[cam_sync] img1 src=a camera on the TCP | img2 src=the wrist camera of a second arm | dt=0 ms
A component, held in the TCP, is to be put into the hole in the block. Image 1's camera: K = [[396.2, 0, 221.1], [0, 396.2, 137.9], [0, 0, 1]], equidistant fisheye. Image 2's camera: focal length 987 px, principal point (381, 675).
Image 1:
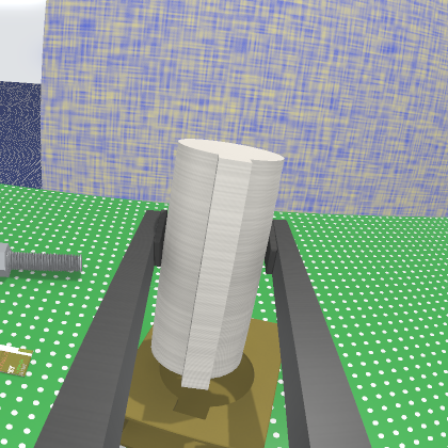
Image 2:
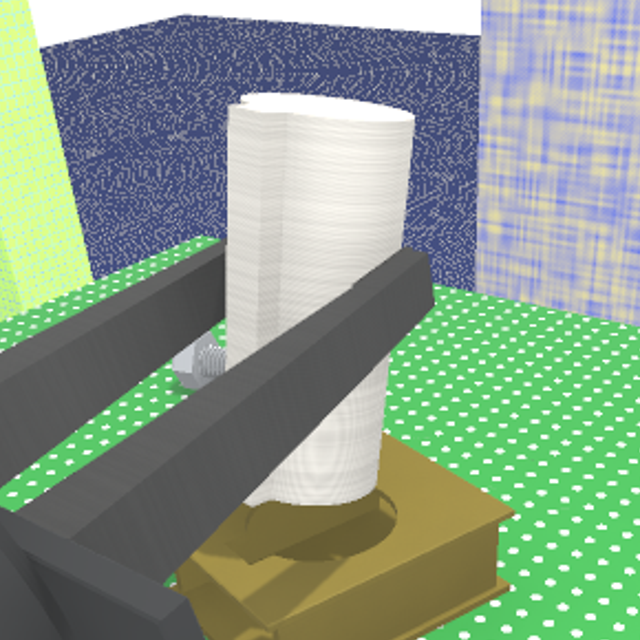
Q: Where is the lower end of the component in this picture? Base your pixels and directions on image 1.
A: (196, 349)
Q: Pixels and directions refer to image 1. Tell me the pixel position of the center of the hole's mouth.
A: (207, 369)
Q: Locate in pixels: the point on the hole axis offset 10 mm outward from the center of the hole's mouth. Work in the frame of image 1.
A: (209, 354)
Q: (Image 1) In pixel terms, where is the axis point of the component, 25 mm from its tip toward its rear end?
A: (205, 297)
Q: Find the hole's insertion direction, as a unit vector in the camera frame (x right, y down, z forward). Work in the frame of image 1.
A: [-0.12, 0.96, 0.27]
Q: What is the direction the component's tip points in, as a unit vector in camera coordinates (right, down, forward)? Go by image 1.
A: [-0.16, 0.98, 0.10]
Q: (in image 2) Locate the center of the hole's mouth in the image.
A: (321, 517)
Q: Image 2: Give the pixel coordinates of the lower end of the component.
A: (306, 473)
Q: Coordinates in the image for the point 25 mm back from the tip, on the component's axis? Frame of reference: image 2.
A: (312, 376)
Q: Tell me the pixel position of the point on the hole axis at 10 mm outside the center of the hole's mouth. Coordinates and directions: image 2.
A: (318, 483)
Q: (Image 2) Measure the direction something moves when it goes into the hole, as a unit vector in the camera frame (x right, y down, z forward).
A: [0.04, 0.75, 0.66]
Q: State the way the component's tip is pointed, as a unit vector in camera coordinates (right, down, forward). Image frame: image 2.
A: [-0.10, 0.81, 0.58]
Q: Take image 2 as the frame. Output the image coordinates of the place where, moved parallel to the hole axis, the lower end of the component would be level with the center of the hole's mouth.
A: (309, 508)
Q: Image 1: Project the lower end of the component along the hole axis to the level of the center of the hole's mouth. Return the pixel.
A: (194, 366)
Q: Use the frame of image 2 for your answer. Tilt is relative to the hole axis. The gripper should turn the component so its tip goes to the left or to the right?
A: So the tip goes to the right.
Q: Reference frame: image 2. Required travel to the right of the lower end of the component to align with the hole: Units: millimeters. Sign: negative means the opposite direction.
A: 3
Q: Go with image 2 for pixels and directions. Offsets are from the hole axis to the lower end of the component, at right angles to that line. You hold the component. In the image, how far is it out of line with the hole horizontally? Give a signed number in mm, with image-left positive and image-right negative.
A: +3 mm
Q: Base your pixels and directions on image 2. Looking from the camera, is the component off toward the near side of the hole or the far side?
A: Far side
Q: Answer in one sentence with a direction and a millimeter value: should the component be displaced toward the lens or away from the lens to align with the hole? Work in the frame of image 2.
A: It should be displaced 5 mm toward the lens.
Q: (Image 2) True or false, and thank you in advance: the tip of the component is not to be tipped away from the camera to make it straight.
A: False
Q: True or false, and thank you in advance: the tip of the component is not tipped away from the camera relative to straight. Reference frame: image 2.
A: True
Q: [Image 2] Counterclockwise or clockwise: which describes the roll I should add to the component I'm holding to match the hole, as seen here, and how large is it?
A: Clockwise, 14°.
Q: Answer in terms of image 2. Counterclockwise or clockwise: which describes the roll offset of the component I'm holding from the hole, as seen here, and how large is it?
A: Counterclockwise, 14°.
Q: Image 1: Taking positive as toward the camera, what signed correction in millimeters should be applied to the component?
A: +1 mm
